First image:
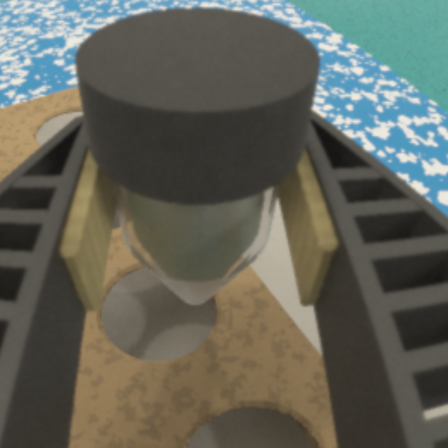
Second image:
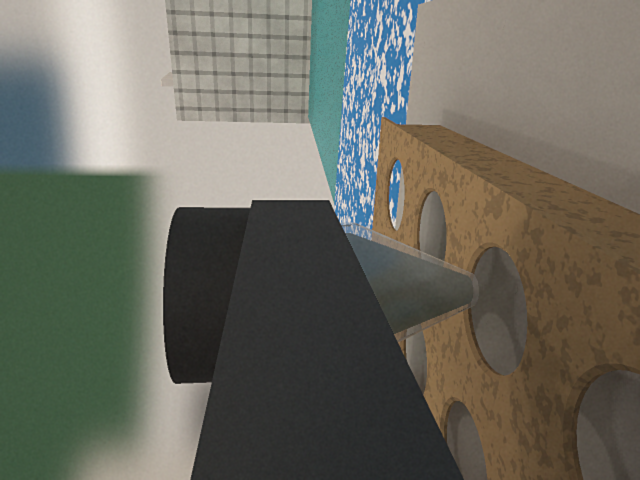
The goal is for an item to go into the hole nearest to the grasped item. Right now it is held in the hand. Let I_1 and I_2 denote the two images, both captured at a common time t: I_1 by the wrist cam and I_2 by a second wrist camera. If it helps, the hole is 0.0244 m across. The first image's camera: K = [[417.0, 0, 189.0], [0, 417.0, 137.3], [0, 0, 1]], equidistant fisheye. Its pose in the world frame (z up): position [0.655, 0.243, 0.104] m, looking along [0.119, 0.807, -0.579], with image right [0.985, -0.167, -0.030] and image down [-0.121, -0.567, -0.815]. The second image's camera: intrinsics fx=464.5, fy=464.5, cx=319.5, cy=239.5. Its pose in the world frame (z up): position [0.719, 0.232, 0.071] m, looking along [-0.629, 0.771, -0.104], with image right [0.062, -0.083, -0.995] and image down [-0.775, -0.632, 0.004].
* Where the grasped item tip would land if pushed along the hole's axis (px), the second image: (506, 288)
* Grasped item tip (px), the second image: (471, 289)
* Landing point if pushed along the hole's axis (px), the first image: (195, 309)
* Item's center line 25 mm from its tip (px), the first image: (196, 202)
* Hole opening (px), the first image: (158, 307)
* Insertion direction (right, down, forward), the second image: [0.99, 0.00, 0.10]
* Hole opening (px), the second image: (490, 309)
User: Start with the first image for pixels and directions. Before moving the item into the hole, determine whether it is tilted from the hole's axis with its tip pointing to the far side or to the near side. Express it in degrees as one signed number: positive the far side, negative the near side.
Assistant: 1
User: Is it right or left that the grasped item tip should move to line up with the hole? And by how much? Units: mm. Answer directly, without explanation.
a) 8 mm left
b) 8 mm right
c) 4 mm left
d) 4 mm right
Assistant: a
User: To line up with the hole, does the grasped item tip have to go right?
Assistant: No
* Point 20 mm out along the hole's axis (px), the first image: (148, 246)
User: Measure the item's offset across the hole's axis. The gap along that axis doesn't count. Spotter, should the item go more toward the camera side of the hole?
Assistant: No
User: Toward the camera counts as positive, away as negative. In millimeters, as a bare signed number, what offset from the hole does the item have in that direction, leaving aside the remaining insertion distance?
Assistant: 1
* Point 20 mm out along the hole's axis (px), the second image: (388, 312)
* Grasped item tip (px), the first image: (195, 292)
